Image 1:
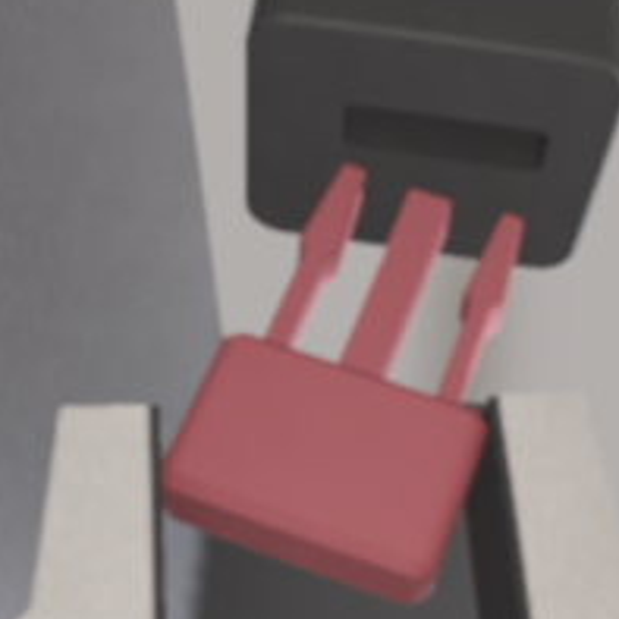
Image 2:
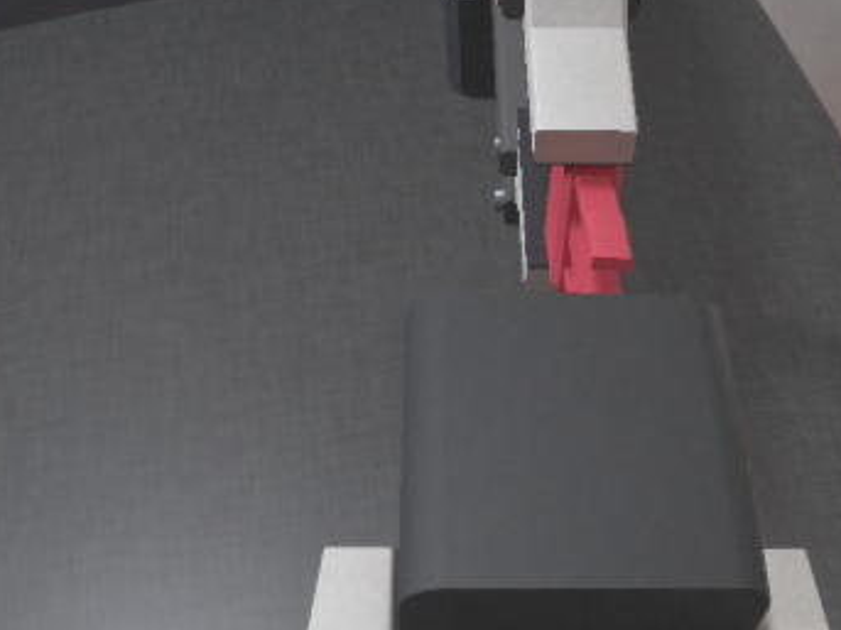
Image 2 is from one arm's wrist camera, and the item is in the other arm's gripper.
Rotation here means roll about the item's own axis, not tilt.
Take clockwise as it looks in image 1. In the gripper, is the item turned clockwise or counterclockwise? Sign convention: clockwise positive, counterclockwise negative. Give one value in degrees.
-4
